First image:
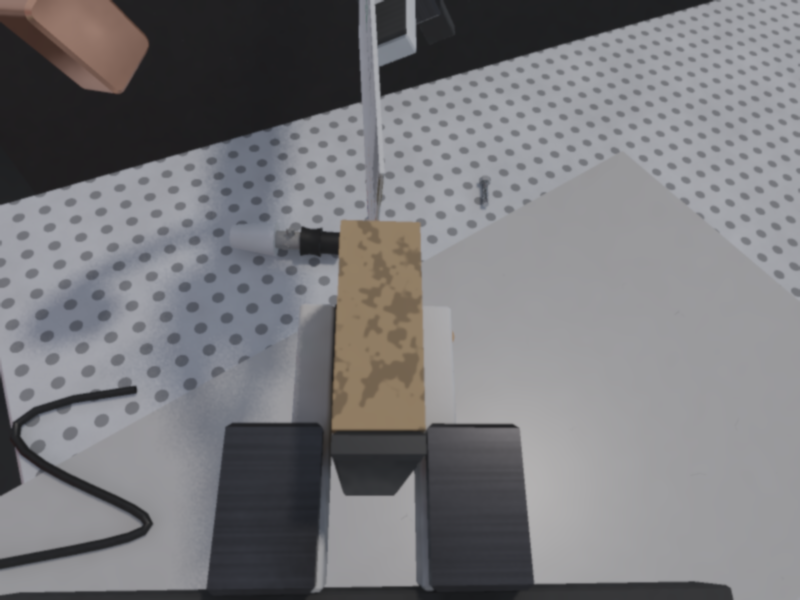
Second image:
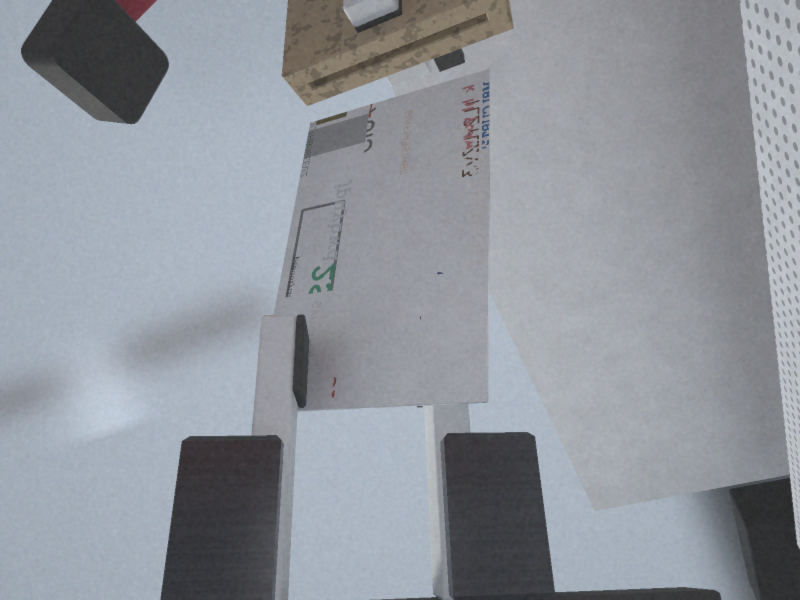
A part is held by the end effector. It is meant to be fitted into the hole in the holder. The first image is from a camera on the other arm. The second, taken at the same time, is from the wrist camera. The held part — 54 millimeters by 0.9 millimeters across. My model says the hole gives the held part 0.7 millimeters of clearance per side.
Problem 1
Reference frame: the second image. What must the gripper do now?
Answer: Swing the part's back end 5.9° right, pivoting on its tip. Then slide it straight in.

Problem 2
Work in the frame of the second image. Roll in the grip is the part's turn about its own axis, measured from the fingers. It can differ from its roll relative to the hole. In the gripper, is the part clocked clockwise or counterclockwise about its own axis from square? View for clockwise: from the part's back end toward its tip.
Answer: Counterclockwise
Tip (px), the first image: (375, 234)
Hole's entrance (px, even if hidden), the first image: (375, 298)
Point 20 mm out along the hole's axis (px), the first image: (376, 222)
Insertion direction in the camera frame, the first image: [0.01, 0.92, -0.40]
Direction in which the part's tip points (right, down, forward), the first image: [0.06, 0.95, -0.32]
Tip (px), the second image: (394, 98)
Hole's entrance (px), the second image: (393, 54)
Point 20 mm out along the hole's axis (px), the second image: (394, 107)
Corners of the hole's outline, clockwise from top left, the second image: (308, 83), (485, 14), (488, 21), (312, 89)
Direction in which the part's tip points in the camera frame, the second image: [0.07, -0.90, 0.43]
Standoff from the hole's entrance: 17 mm
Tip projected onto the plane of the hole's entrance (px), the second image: (392, 54)
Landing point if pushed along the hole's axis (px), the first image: (375, 298)
